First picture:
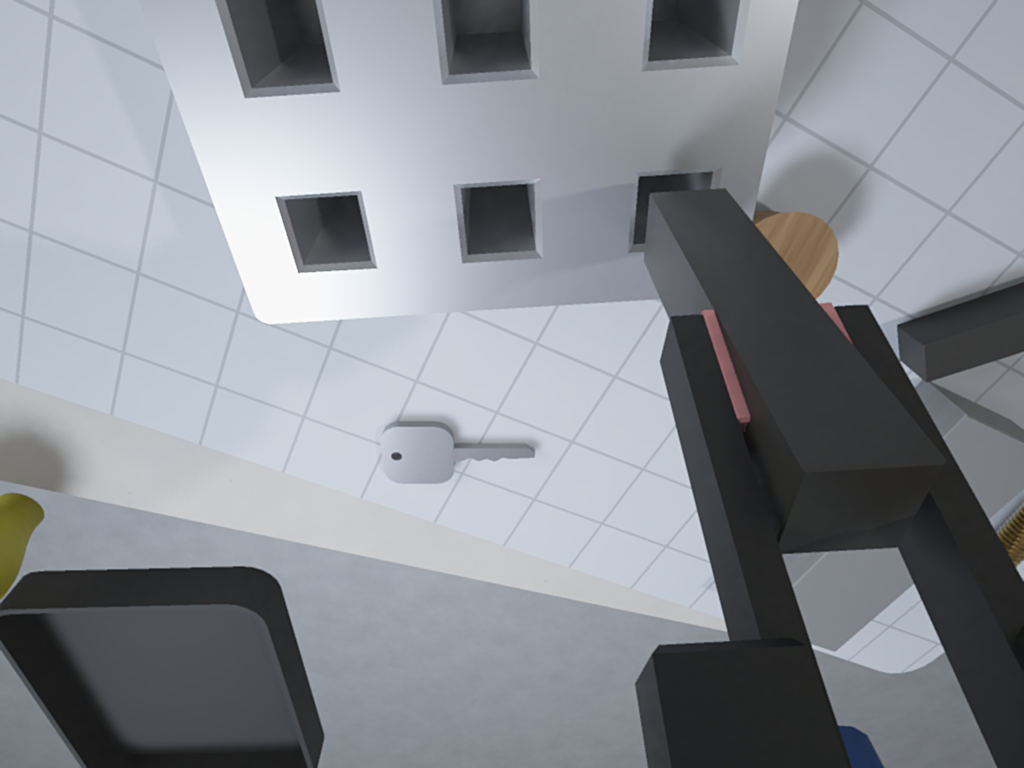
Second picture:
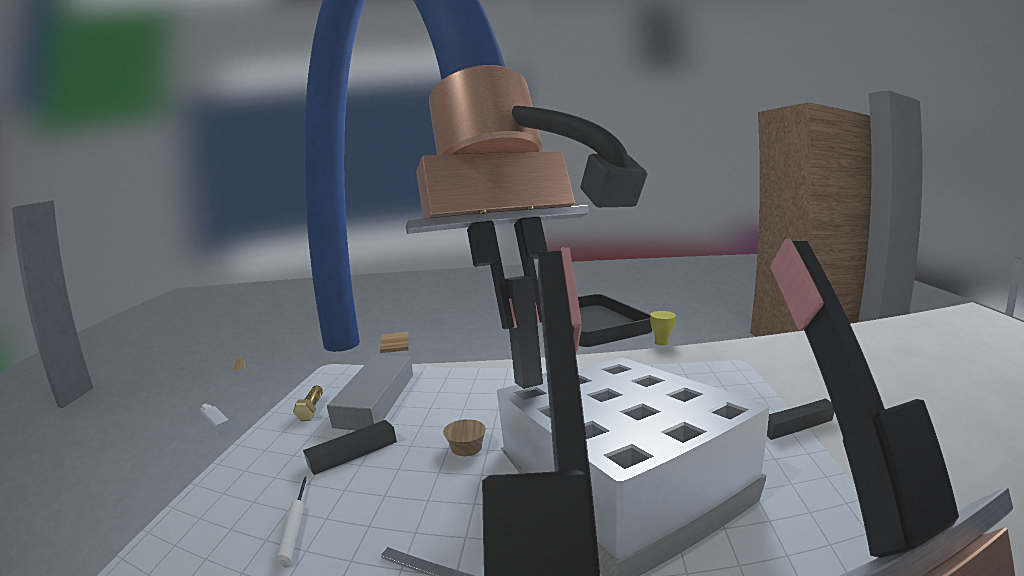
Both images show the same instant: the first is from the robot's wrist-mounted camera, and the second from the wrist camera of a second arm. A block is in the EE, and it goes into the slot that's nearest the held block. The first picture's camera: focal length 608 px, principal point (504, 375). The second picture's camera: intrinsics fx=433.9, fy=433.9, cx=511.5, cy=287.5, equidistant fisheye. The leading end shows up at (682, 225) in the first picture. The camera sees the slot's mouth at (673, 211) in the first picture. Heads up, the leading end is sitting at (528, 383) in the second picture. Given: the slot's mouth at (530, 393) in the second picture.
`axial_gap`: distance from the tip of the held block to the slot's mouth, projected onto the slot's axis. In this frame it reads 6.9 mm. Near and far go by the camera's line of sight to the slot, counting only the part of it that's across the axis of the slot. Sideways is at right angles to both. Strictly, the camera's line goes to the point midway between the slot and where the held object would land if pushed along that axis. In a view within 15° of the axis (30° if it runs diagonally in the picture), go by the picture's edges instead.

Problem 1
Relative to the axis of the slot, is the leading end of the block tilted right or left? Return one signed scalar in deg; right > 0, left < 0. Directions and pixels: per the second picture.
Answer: 0.1

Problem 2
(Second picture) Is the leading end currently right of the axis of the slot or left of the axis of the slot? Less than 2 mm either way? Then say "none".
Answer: none

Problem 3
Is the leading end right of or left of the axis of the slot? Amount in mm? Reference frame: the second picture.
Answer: left, 0.2 mm
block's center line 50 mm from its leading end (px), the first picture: (774, 379)
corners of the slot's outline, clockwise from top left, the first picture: (639, 178), (715, 173), (704, 242), (634, 247)
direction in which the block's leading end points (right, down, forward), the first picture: [-0.03, -0.62, 0.78]
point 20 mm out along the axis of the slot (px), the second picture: (527, 365)
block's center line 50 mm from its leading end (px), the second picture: (521, 312)
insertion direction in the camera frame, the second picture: [0.10, 0.99, 0.12]
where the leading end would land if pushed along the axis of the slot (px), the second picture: (529, 393)
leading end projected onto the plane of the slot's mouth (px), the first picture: (674, 211)
